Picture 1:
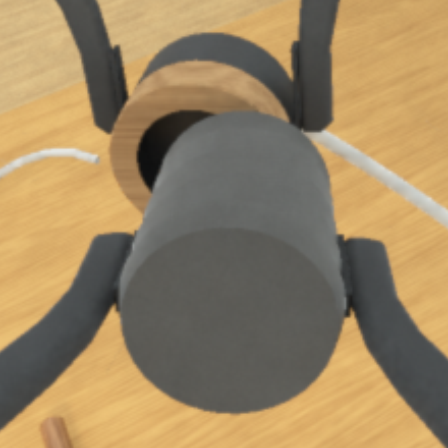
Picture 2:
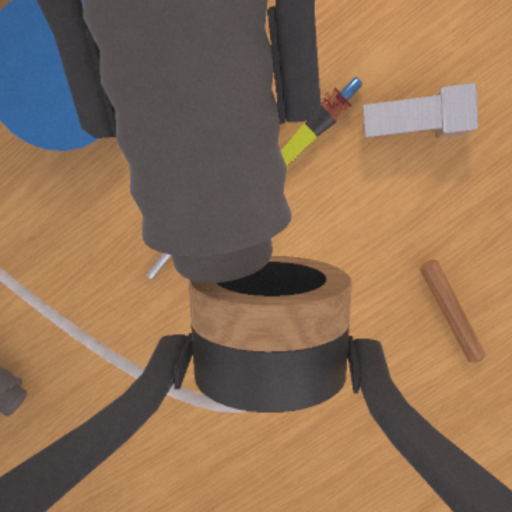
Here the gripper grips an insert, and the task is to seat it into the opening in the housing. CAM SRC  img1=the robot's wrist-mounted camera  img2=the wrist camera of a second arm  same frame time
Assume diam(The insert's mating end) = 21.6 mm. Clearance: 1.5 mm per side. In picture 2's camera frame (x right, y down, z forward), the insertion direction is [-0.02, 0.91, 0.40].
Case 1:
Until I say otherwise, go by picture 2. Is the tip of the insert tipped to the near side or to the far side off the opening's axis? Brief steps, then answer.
If it were straight, the insert would be seen about 74° from end-on
It's seen about 65° from end-on
Its tail end leans 74 - 65 = 9° to the near side, so its tip points to the far side
Answer: Far side
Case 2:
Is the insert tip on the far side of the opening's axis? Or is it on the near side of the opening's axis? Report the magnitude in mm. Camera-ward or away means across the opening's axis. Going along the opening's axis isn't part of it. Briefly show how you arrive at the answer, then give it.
Picture 2: tip at (224,259), opening at (270,277)
Picture 1: tip at (246,176), opening at (198,165)
Let g be the gap along the axis, d the offset away from picture 2's camera, and s the offset to the right in picture 2
s ≈ -10.1 mm
In picture 2 it looks 3.8 mm out along the axis: 0.95 g + 0.31 d + 0.01 s = 3.8
In picture 1 it looks -1.3 mm out along the axis: 0.55 g + 0.73 d + 0.41 s = -1.3
Solving: g = 3.8 mm, d = 1.1 mm
Answer: 1.1 mm to the far side
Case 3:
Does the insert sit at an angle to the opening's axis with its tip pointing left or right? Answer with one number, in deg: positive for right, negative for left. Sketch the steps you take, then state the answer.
Tip at (224,259)
30 mm back along its center line: (197,116)
If it were straight, that would be at (219,111)
The difference has a component of 20.2 px left
At about 5.24 px/mm, that's 20.2 / 5.24 = 3.9 mm
Its tail end leans asin(3.9 / 30) = 7° that way, so its tip points right
Answer: 7
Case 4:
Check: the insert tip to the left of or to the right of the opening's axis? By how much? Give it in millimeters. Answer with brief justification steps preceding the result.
Tip at (224,259), opening at (270,277)
Gap along the axis ≈ 3.8 mm
Pushed straight in, it lands at (224,276)
Its miss has a component of 46.0 px left
Scale that way ≈ 4.55 px/mm
Offset = 46.0 / 4.55 = 10.1 mm
Answer: 10.1 mm left
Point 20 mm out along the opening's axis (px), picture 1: (176,224)
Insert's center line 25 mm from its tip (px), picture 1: (240,233)
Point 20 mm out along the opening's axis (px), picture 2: (270,184)
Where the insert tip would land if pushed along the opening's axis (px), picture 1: (249,165)
